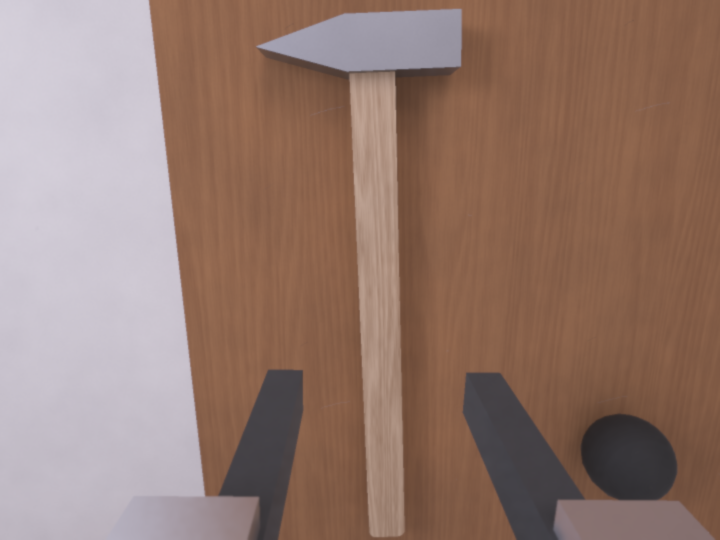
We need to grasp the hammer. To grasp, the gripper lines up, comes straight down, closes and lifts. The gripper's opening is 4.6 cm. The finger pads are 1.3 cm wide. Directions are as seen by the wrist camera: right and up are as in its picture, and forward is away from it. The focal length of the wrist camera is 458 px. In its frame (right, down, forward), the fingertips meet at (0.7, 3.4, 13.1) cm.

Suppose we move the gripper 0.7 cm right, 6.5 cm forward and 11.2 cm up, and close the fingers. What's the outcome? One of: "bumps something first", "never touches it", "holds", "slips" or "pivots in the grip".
never touches it

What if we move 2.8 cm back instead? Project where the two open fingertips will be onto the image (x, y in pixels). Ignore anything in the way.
(288, 421) and (491, 423)

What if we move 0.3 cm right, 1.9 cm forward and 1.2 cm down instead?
(319, 410) and (459, 412)

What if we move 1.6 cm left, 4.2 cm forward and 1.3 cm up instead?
(275, 326) and (397, 328)
